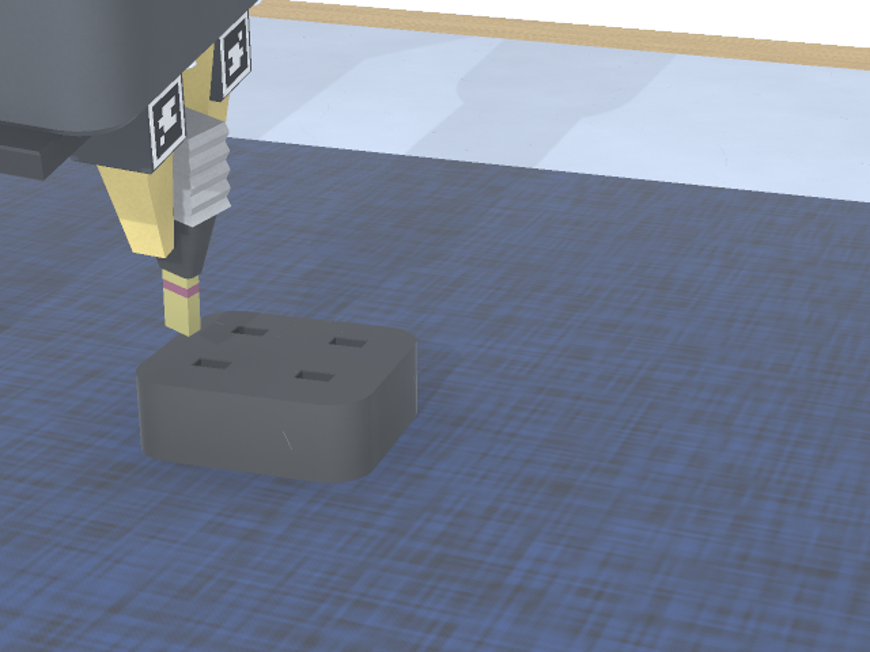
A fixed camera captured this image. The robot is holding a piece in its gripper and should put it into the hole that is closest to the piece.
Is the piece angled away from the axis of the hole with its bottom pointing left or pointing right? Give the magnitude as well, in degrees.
1 degree left
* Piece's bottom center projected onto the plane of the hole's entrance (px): (185, 364)
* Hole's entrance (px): (212, 363)
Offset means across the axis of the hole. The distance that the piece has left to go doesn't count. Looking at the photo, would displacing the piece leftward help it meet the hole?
No
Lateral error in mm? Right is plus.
-6 mm
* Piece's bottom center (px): (182, 328)
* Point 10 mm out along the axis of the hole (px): (210, 324)
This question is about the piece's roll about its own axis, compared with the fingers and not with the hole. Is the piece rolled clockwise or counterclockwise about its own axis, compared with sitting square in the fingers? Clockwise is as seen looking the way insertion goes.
Clockwise
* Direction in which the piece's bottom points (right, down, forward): [-0.05, 0.84, 0.54]
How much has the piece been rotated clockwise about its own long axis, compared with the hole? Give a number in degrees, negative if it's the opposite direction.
18
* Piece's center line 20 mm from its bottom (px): (179, 254)
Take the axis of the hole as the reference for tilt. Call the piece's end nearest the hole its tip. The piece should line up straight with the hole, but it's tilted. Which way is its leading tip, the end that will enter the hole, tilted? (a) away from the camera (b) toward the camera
a
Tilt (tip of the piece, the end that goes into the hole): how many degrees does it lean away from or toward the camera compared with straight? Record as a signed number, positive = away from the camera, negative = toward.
12°
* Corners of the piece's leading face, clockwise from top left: (165, 326), (176, 319), (200, 330), (189, 337)
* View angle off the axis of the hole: 68 degrees
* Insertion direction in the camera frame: [0.00, 0.93, 0.36]
